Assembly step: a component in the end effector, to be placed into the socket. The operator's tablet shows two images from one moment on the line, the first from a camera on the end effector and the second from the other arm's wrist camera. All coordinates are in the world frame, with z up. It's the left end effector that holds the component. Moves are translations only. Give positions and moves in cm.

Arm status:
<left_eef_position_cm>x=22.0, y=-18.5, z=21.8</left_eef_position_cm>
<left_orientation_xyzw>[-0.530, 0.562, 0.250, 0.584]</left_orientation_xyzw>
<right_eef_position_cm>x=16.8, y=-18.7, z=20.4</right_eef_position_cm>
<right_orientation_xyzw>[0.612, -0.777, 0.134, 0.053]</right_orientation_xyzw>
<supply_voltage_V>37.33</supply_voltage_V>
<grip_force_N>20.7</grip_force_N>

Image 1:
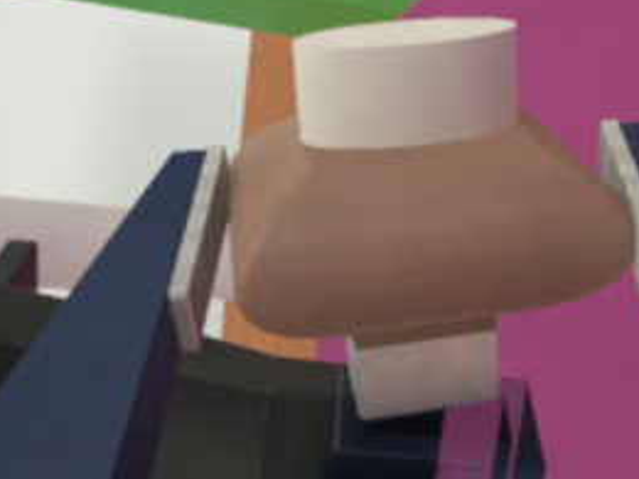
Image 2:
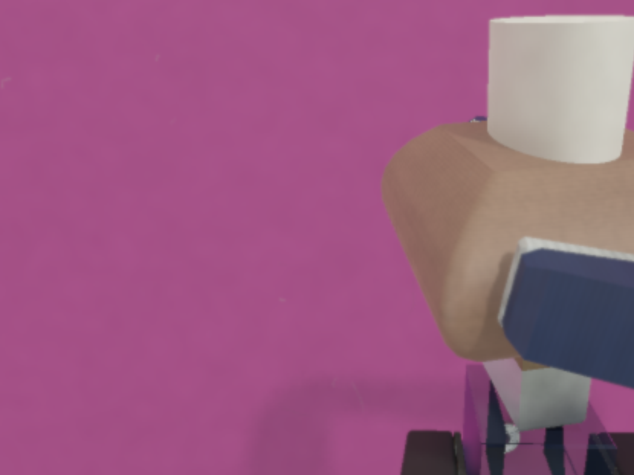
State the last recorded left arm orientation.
[-0.530, 0.562, 0.250, 0.584]

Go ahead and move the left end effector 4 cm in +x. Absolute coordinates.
x=26.0, y=-18.5, z=21.8
